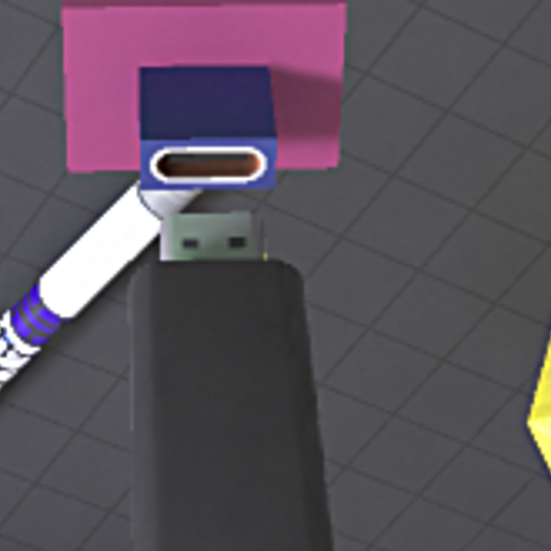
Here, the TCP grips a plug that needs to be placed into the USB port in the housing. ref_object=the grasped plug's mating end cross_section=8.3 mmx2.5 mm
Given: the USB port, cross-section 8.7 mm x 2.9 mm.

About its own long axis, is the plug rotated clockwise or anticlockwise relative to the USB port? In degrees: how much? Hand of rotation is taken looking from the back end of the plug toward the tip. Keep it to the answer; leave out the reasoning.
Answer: 0 degrees
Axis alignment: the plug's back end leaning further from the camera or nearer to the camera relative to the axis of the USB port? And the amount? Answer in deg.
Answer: 2 degrees further
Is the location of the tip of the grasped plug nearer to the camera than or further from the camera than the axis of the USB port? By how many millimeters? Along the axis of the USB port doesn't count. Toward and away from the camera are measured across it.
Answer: 0.2 mm nearer
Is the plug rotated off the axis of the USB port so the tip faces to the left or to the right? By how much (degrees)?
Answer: 0 degrees
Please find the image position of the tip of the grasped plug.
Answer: (211, 222)
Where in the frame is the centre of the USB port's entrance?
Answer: (208, 164)
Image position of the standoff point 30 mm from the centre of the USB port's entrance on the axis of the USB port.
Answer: (227, 470)
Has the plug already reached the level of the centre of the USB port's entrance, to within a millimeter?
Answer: no
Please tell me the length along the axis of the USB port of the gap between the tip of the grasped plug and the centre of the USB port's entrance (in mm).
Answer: 6.7
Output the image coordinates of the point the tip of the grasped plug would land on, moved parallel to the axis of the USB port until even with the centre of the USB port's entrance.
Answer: (207, 163)
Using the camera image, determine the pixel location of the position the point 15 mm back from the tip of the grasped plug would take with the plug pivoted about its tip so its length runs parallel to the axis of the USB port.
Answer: (220, 372)
